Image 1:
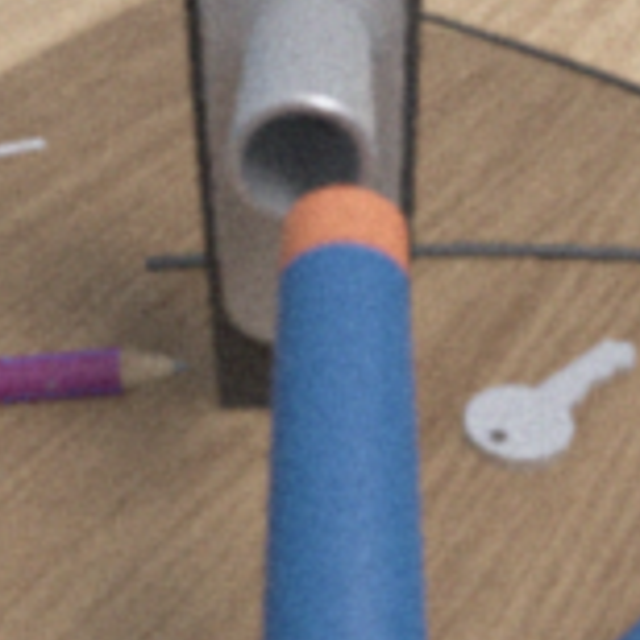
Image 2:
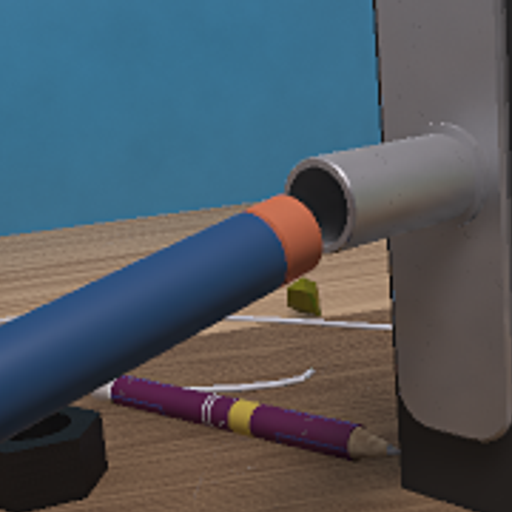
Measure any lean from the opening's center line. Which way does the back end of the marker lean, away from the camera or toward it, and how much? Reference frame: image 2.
Away from the camera, 2 degrees.

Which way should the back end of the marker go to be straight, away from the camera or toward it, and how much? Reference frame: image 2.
Toward the camera, 2 degrees.

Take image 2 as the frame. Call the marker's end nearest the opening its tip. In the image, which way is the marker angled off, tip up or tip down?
Tip up

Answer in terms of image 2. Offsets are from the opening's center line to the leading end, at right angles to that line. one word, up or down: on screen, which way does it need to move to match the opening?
up

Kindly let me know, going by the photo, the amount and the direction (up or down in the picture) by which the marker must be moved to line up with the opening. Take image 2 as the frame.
Up, 3.5 mm

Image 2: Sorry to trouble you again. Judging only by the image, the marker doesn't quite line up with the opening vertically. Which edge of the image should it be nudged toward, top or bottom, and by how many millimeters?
Top, 3.5 mm

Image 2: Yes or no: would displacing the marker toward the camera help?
No

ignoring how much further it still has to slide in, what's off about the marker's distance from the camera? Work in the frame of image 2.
it's too close
